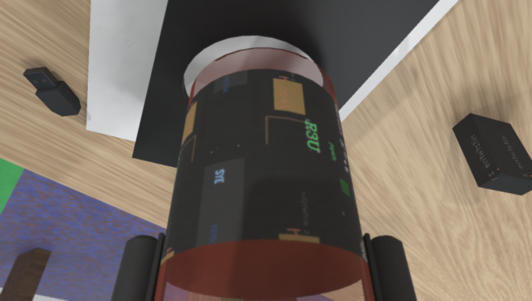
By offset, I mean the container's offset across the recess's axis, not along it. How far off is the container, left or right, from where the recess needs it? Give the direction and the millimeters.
3.9 mm right

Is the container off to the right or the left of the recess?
It's off to the right.

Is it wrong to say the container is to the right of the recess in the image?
No

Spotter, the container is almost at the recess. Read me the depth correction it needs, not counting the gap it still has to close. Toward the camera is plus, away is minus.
-5.3 mm

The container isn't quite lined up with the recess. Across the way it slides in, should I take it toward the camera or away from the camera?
away
